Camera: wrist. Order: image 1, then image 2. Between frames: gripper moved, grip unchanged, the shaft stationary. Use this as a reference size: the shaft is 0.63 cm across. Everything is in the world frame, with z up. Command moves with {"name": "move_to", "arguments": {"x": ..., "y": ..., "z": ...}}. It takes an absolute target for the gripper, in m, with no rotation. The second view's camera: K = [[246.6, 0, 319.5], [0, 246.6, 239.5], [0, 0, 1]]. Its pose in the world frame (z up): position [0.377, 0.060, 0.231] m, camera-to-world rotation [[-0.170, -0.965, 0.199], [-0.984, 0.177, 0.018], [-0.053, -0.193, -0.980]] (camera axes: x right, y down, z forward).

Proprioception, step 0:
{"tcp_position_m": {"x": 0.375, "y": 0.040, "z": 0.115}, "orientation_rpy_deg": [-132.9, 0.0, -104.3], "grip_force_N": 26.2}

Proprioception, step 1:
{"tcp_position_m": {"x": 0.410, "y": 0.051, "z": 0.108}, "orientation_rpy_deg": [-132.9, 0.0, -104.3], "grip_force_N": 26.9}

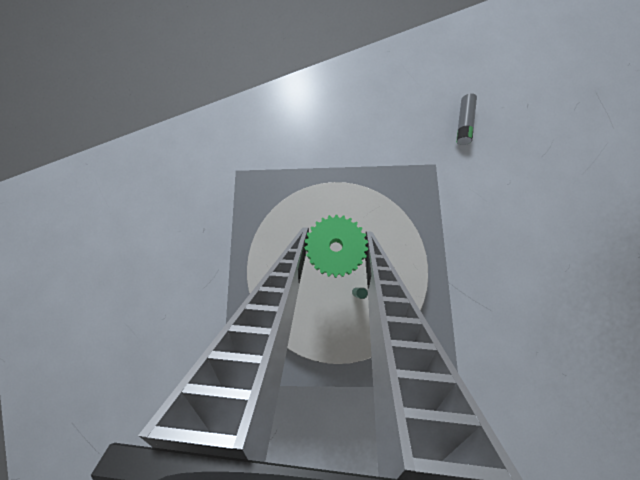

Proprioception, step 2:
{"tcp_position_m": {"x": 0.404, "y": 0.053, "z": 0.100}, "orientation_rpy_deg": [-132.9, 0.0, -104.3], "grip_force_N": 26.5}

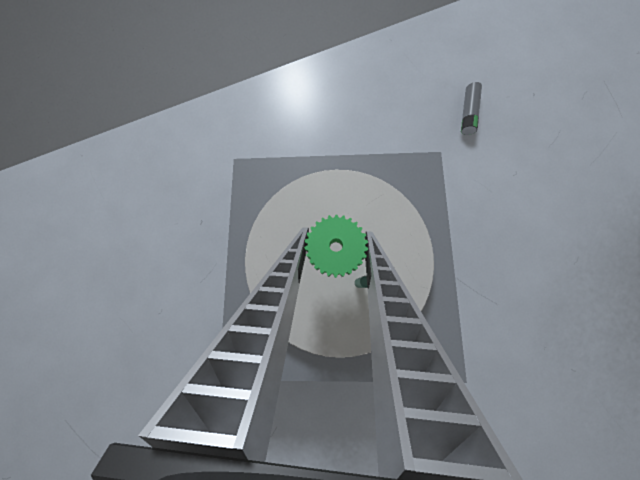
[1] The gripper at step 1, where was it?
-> {"x": 0.410, "y": 0.051, "z": 0.108}

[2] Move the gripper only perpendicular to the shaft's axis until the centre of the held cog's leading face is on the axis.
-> {"name": "move_to", "arguments": {"x": 0.384, "y": 0.041, "z": 0.100}}
